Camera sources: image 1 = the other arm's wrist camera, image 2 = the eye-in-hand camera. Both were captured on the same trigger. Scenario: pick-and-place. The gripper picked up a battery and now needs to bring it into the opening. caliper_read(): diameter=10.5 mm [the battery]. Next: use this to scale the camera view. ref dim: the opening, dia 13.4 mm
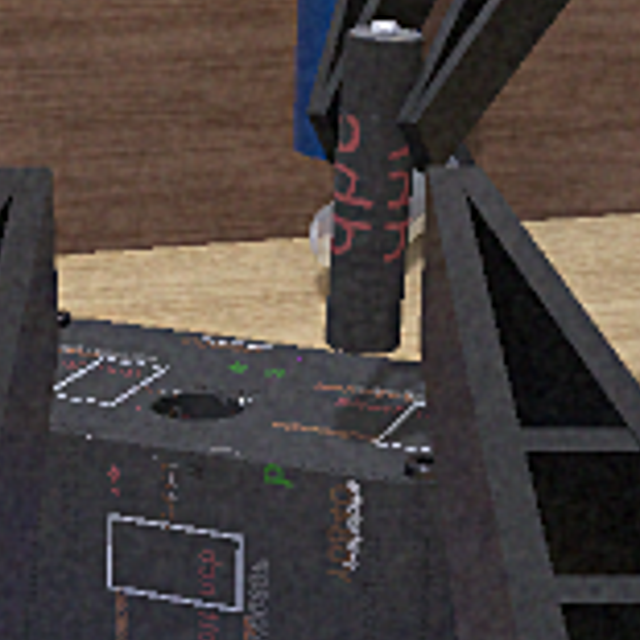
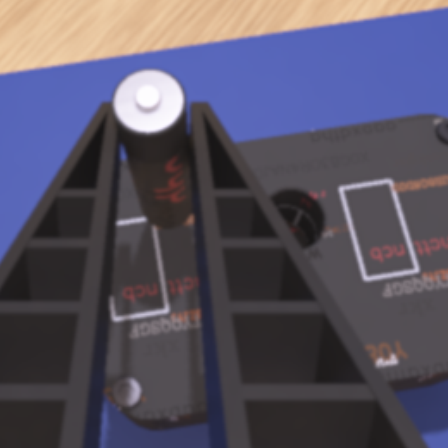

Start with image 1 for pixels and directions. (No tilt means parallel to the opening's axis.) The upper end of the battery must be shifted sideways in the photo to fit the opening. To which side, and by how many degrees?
Left, 2.2°

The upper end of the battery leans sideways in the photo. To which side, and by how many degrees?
Right, 2.2°

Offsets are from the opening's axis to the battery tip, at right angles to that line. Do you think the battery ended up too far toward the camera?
Yes

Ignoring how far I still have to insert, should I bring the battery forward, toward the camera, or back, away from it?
I should bring it back.

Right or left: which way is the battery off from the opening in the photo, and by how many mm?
Right, 23.1 mm

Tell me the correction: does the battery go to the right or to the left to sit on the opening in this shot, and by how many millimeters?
To the left, 23.1 millimeters

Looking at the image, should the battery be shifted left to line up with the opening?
Yes
